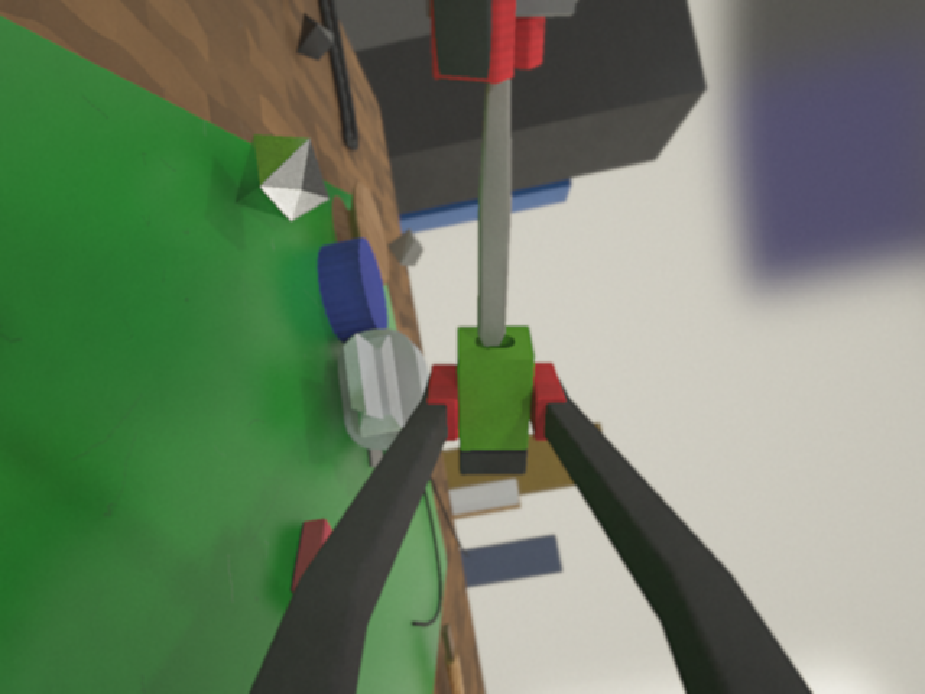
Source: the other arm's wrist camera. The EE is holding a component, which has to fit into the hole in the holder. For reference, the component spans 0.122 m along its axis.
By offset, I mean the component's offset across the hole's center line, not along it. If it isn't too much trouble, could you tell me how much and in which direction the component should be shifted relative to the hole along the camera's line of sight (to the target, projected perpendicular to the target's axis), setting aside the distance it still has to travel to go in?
1.3 mm away from the camera
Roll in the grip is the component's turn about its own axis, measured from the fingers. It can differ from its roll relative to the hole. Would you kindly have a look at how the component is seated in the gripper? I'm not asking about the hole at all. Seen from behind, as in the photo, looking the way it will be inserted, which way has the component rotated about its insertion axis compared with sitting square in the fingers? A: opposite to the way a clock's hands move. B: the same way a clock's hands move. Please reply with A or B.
A
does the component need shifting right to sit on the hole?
yes
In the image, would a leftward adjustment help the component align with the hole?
No
